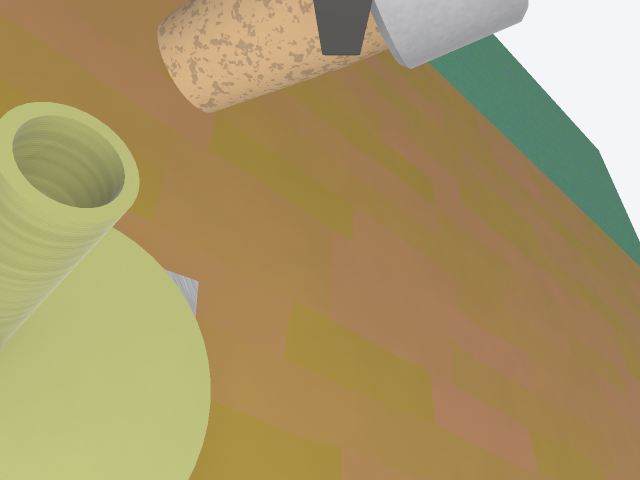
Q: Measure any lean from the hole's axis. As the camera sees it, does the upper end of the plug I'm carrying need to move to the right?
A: No
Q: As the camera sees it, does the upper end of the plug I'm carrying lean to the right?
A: Yes
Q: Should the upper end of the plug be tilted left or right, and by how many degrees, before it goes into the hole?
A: Left, 20 degrees
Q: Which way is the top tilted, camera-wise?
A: Away from the camera.
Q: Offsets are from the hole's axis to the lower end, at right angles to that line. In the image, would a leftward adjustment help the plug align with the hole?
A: Yes
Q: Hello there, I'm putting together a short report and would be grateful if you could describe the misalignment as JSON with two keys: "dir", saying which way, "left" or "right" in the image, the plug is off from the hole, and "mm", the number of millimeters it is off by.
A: {"dir": "right", "mm": 6}
